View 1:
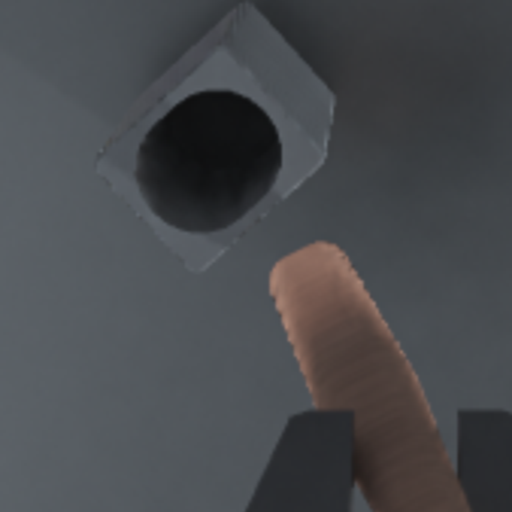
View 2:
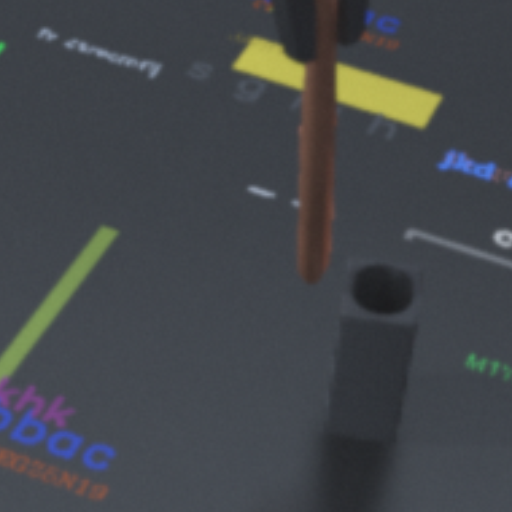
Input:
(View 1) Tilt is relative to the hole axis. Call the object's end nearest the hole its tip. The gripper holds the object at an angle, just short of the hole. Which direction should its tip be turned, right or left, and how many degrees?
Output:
Right, 8 degrees

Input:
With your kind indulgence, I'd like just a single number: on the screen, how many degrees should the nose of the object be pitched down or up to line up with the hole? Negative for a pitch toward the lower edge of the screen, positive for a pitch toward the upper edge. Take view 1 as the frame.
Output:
+2°

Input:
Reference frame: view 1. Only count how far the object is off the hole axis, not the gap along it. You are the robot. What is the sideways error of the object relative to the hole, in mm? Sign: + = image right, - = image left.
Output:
+10.8 mm

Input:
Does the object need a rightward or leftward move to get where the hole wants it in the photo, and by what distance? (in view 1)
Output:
Leftward, 10.8 mm

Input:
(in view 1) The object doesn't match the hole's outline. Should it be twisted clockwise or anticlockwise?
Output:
anticlockwise

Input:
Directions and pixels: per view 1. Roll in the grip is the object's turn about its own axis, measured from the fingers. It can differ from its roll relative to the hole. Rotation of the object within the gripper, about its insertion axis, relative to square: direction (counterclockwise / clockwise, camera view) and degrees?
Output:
counterclockwise, 26°

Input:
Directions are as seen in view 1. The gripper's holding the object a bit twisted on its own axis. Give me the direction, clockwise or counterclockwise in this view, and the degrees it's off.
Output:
Counterclockwise, 26°

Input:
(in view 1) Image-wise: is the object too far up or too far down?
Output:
Too far down

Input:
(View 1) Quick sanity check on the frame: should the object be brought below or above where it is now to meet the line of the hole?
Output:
Above
